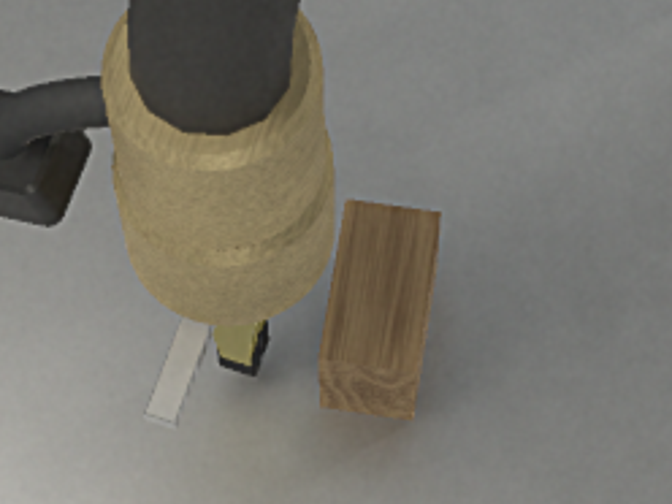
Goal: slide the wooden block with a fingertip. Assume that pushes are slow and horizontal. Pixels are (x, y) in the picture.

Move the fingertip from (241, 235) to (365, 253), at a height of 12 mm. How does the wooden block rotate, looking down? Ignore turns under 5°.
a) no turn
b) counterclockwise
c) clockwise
c
